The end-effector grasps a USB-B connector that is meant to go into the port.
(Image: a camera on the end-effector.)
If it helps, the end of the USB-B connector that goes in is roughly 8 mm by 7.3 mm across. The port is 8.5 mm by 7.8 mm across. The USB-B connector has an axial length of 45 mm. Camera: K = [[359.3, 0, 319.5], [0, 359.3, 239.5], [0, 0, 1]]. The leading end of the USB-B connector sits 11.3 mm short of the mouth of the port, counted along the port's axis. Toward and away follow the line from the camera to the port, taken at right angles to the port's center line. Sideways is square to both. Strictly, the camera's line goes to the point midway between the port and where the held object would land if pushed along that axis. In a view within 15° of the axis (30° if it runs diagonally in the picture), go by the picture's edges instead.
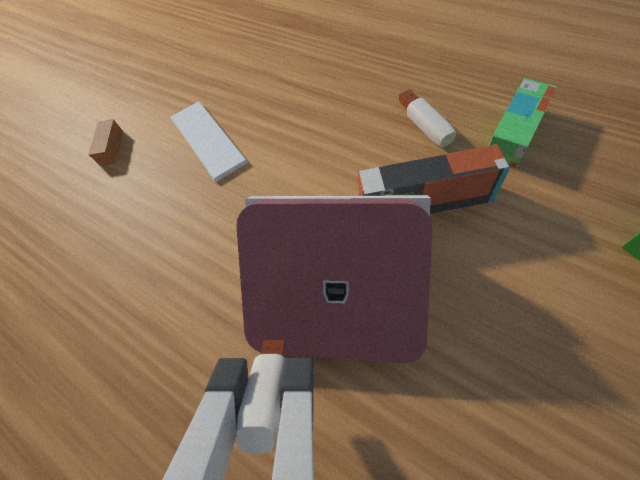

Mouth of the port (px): [335, 292]
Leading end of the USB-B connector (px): [274, 347]
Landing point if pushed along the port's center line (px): [282, 334]
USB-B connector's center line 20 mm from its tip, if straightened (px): [258, 377]

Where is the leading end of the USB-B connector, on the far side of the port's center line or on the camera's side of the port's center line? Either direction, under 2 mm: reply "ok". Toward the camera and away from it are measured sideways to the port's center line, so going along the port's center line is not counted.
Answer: Far side

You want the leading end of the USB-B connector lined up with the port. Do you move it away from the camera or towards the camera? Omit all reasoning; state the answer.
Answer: Towards

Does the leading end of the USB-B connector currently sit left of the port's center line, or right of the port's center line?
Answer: Left

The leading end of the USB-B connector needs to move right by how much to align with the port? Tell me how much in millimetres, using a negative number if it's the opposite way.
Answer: 13.2

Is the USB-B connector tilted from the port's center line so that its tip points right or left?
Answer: Left
